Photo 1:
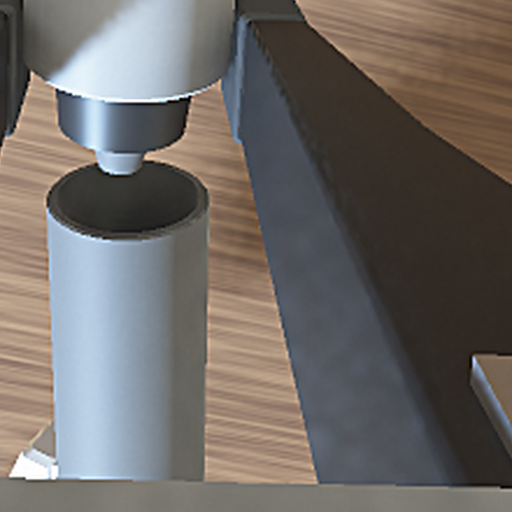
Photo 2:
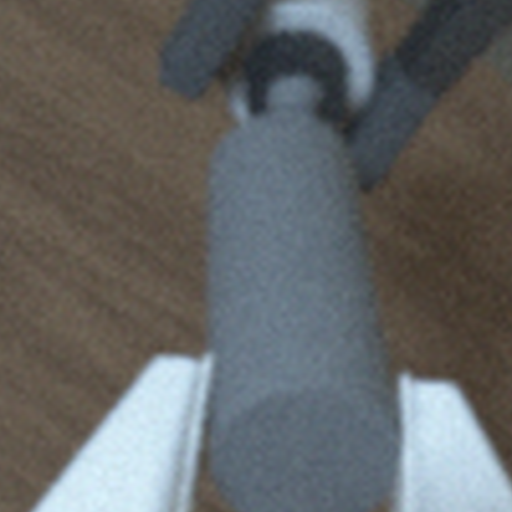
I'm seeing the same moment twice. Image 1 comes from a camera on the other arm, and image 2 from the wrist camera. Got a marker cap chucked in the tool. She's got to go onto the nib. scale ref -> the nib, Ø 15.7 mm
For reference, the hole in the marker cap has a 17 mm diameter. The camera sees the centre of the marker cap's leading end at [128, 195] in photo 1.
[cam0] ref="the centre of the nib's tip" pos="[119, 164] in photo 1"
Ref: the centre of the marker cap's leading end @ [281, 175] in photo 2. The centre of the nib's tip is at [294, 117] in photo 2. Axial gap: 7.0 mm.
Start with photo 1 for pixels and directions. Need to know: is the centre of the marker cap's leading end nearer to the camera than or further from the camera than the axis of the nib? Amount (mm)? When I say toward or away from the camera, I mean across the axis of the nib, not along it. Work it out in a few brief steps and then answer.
Photo 1: leading end at [128, 195], nib at [119, 164]
Photo 2: leading end at [281, 175], nib at [294, 117]
Let g be the gap along the axis, d the offset away from photo 1's camera, and s the offset to the right in photo 1
s ≈ 1.2 mm
In photo 1 it looks 3.7 mm out along the axis: 0.88 g - 0.48 d = 3.7
In photo 2 it looks 7.8 mm out along the axis: 0.47 g + 0.76 d + 0.45 s = 7.8
Solving: g = 7.0 mm, d = 5.2 mm
=> Further, 5.2 mm

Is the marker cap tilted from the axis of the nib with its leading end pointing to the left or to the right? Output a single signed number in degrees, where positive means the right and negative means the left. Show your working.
Leading end at [128, 195]
30 mm back along its center line: [130, 401]
If it were straight, that would be at [115, 397]
The difference has a component of 14.7 px to the right
At about 7.77 px/mm, that's 14.7 / 7.77 = 1.9 mm
Its back end leans asin(1.9 / 30) = 4° that way, so its leading end points to the left
=> -4

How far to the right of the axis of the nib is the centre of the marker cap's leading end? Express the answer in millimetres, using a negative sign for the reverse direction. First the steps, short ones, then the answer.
Leading end at [128, 195], nib at [119, 164]
Gap along the axis ≈ 7.0 mm
Pushed straight on, it lands at [131, 143]
Its miss has a component of 10.5 px to the right
Scale that way ≈ 8.72 px/mm
Offset = 10.5 / 8.72 = 1.2 mm
=> 1.2
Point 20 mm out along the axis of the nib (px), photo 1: [111, 311]
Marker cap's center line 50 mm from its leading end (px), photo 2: [304, 432]
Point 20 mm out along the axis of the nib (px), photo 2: [292, 194]
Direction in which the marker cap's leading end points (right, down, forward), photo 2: [-0.10, -0.71, 0.69]
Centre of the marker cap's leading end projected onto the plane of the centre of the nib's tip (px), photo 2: [282, 150]
